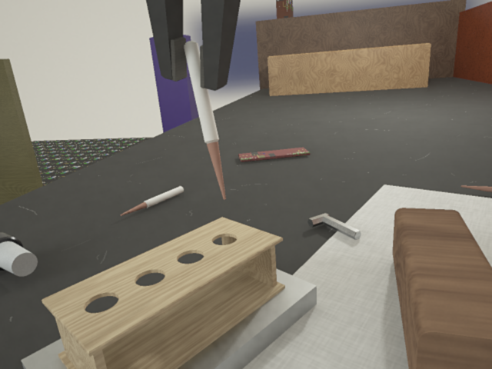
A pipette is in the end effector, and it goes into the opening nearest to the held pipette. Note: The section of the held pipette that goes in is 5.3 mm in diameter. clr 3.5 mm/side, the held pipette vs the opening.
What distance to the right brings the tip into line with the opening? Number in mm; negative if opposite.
-2.0
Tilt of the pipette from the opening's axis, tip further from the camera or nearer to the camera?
nearer
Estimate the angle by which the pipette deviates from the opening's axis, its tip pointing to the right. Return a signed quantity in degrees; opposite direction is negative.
+7
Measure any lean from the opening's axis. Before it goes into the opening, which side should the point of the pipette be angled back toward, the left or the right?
It should be angled back toward the left.
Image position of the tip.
(224, 199)
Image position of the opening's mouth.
(224, 239)
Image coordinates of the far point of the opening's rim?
(224, 233)
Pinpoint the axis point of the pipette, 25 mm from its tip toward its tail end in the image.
(213, 145)
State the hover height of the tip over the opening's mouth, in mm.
20.9
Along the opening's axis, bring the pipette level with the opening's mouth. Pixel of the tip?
(228, 240)
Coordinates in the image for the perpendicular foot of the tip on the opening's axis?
(220, 198)
